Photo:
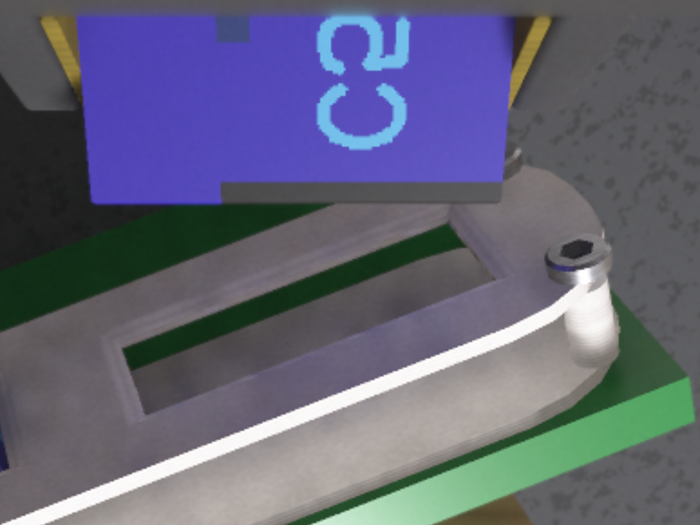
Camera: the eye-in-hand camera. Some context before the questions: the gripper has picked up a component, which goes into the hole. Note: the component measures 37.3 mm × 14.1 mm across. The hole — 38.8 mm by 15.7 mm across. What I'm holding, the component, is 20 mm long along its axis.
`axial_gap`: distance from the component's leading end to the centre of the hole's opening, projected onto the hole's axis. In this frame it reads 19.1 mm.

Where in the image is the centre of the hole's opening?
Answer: [299, 305]

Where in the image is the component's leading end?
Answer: [296, 173]

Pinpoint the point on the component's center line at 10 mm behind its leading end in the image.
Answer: [296, 70]

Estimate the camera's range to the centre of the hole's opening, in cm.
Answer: 17.4 cm

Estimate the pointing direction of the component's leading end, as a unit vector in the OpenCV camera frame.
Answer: [0.00, 0.81, 0.59]

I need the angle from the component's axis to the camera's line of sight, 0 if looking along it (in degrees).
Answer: 67°

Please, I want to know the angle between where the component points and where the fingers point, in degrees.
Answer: 54°

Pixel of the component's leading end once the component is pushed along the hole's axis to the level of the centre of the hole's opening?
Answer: [345, 337]

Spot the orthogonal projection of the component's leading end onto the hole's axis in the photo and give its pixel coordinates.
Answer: [249, 145]

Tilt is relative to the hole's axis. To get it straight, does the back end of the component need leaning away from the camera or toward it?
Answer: Toward the camera

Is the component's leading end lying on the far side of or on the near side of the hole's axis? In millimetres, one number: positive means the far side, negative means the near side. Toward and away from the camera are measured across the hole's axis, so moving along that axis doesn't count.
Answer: -8.7

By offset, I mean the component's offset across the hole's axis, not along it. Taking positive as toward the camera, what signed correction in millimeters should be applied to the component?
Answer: -8.7 mm

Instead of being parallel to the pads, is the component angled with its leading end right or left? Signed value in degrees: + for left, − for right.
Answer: 0

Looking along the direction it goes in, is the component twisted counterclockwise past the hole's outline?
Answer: No.

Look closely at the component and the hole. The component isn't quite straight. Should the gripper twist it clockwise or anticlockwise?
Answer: anticlockwise

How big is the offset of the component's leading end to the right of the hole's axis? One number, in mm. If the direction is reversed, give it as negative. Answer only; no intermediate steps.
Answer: 3.5

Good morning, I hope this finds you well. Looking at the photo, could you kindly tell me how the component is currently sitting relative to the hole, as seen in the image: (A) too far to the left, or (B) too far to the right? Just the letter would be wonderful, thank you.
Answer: B

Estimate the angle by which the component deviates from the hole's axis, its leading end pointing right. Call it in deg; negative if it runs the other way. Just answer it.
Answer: -16

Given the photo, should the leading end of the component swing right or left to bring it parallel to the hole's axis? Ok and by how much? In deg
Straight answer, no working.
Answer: right, 16°

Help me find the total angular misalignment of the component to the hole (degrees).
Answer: 16°
